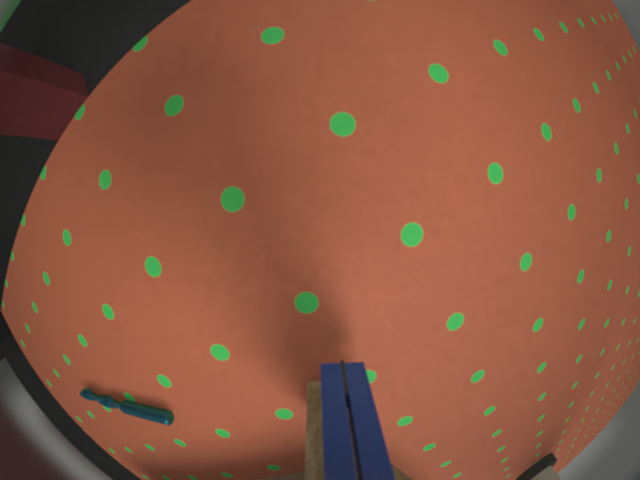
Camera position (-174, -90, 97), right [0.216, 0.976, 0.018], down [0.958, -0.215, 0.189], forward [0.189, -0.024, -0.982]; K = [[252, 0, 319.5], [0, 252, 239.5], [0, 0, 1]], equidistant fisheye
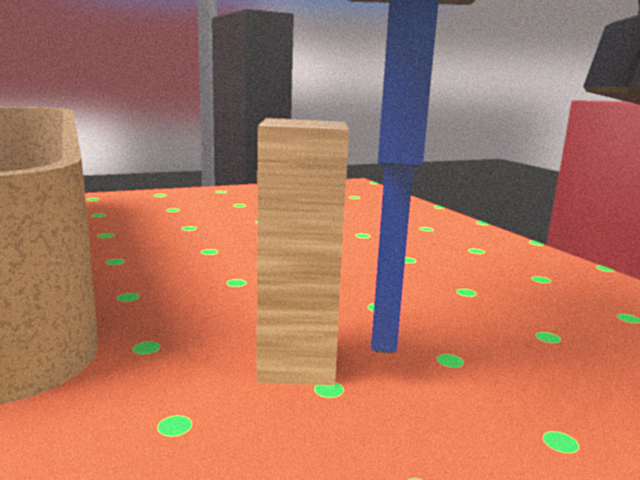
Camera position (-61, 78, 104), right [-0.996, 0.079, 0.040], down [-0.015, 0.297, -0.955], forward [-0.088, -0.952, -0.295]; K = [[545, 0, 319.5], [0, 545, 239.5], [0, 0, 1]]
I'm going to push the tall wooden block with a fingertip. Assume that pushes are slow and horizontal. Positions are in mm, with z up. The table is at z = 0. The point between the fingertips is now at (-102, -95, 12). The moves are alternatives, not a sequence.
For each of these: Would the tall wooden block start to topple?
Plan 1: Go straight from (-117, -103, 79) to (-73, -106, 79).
Yes
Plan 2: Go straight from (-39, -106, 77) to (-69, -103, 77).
Yes
